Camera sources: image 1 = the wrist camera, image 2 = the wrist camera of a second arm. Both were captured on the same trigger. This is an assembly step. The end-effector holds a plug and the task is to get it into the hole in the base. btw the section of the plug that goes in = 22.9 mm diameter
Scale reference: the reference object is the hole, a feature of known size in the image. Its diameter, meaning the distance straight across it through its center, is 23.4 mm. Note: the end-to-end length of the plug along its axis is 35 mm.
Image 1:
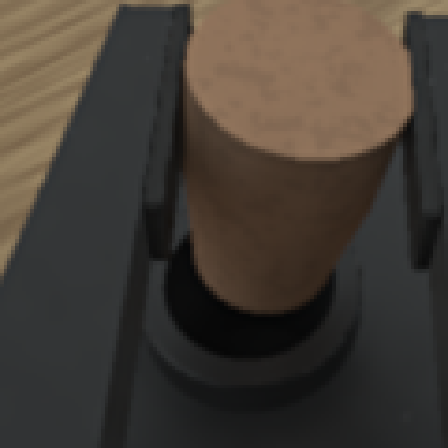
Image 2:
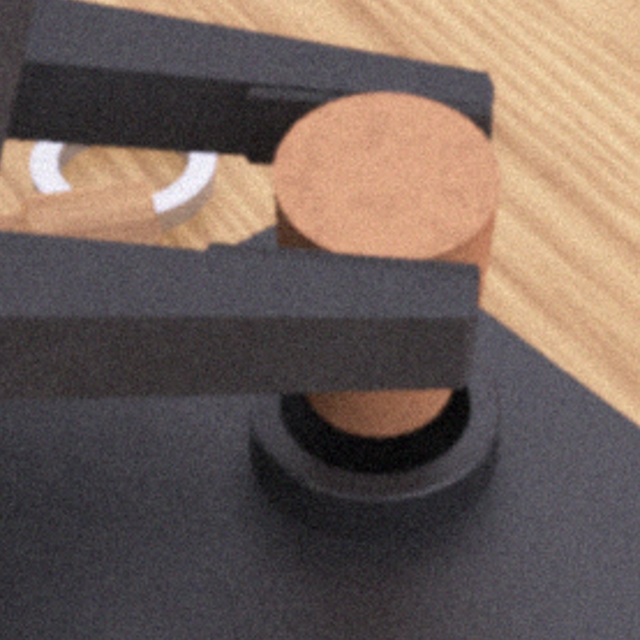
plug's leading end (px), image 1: [263, 250]
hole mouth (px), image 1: [249, 279]
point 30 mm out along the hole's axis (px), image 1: [239, 138]
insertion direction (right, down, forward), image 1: [0.00, 0.68, 0.73]
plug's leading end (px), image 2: [377, 373]
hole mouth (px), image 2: [375, 401]
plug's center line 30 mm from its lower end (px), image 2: [385, 202]
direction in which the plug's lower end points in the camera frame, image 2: [-0.05, 0.73, 0.68]
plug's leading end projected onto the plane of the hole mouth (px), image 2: [376, 414]
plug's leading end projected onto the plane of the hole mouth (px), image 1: [265, 278]
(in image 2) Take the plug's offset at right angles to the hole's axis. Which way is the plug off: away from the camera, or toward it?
toward
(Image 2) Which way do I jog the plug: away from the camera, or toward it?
away
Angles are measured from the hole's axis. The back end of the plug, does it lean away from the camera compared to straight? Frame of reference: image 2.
No
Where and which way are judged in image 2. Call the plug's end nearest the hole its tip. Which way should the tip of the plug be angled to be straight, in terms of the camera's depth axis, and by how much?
Toward the camera, 8°
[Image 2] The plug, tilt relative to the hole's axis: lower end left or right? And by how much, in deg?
0°
